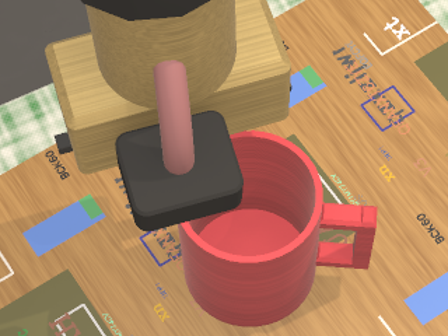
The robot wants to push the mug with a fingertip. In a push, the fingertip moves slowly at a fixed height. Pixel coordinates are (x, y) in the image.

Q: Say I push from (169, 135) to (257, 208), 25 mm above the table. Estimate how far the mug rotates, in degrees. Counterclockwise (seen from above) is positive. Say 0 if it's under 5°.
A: -8

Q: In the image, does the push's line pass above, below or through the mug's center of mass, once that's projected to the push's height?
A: Above it

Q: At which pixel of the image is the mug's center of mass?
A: (261, 238)

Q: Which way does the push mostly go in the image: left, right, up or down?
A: right
